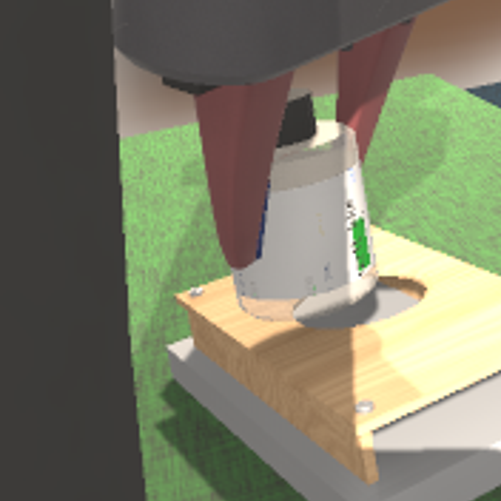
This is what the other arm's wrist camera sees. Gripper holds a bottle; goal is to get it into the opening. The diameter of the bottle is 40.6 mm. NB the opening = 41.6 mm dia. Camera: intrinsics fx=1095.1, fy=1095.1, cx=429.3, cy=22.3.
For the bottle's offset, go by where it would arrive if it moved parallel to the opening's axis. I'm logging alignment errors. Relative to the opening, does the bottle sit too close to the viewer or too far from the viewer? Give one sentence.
It sits too close to the viewer.

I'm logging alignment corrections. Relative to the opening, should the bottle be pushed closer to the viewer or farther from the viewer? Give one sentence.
It should be pushed farther from the viewer.

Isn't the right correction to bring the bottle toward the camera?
No

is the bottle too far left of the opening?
yes

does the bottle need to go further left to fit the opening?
no

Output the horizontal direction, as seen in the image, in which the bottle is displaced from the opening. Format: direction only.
left
